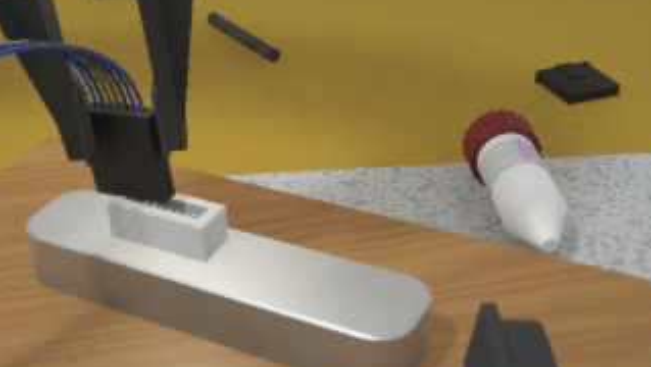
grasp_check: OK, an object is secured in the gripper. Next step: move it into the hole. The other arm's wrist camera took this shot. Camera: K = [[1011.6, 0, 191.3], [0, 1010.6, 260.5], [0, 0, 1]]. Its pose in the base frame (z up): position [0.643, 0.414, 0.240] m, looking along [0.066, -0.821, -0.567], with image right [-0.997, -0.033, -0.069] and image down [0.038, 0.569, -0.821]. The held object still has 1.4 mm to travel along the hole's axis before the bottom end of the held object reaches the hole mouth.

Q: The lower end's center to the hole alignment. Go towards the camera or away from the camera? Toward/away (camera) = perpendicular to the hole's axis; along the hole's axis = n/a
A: Towards
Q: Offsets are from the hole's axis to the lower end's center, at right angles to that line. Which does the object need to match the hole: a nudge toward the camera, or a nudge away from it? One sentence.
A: It needs a nudge toward the camera.
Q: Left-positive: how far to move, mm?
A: -7.6 mm
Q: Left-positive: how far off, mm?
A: 7.6 mm
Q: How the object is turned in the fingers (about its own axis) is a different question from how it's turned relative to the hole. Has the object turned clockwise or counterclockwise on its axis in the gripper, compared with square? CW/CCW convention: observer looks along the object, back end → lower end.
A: Clockwise
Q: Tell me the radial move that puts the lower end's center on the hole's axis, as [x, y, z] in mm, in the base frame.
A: [-8.1, 3.0, 0.0]
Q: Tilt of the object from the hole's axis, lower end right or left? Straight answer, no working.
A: Right
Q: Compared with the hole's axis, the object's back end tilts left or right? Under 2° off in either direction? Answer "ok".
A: Left
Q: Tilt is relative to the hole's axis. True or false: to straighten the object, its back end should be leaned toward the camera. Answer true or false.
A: true
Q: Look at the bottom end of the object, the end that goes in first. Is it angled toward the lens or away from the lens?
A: toward
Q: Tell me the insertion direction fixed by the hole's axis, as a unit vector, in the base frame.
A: [0.00, 0.00, -1.00]
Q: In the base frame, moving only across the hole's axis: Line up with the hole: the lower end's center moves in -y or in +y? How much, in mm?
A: 3.0 mm +y
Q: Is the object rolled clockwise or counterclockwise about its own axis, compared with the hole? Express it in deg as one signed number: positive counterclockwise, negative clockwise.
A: -1
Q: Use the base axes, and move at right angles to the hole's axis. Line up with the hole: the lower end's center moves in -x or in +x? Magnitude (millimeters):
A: 8.1 mm -x
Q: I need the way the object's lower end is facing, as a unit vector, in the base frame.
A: [-0.11, 0.04, -0.99]
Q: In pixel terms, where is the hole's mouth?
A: [165, 203]
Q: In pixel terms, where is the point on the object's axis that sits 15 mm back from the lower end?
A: [124, 144]
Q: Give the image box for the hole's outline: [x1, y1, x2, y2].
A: [123, 188, 209, 218]
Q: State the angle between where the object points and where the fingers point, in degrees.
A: 11
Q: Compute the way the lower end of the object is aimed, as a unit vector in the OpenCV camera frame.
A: [0.18, 0.83, 0.52]
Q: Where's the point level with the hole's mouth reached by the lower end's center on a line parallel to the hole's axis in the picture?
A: [136, 198]
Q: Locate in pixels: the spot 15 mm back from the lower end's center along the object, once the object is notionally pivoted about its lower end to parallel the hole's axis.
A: [130, 145]
